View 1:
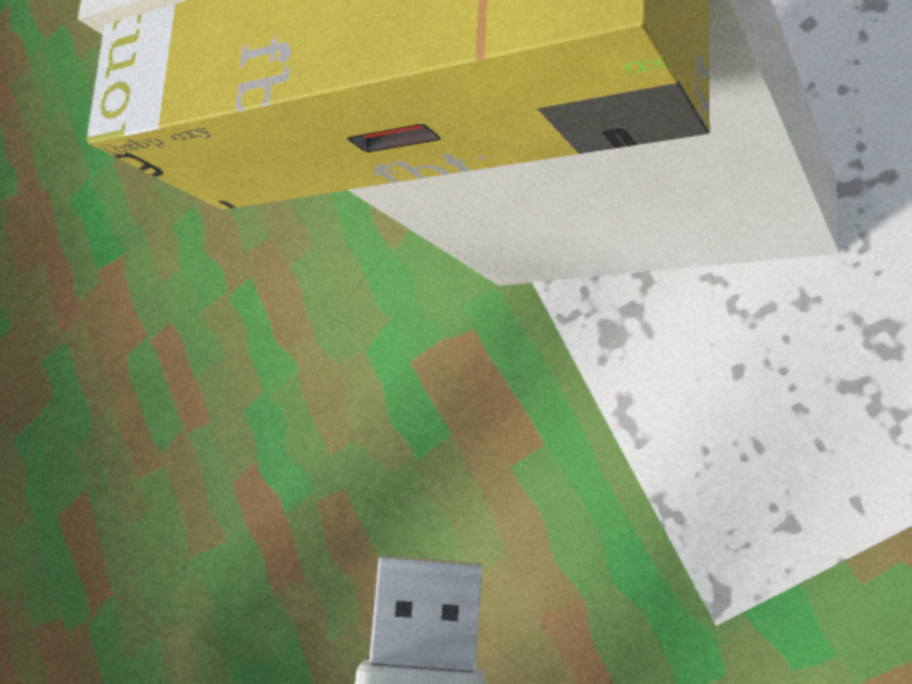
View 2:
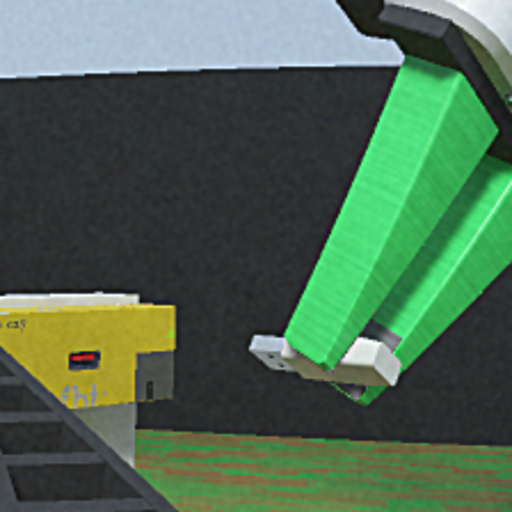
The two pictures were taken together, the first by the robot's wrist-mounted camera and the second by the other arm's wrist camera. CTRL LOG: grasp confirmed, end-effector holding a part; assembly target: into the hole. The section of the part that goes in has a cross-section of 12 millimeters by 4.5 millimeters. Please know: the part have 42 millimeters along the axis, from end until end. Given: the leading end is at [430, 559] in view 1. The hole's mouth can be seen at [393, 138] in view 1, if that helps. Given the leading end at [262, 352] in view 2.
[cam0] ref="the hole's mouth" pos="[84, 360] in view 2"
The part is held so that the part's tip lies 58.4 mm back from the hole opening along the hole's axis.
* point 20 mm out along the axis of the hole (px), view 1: [383, 271]
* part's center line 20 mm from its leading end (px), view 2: [319, 357]
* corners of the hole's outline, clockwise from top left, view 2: [70, 353], [99, 351], [98, 367], [69, 369]
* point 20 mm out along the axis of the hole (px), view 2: [130, 366]
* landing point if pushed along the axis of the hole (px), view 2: [116, 338]
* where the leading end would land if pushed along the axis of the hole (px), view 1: [458, 102]
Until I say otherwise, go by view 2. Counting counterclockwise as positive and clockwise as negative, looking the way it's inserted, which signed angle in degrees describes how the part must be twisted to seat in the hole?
30°
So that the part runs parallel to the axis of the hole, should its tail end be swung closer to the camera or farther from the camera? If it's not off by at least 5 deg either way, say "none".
none
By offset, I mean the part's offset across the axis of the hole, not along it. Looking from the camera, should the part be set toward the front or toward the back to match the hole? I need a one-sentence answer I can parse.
It should be set toward the front.
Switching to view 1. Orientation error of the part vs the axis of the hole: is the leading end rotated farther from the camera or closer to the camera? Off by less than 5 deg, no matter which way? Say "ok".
ok
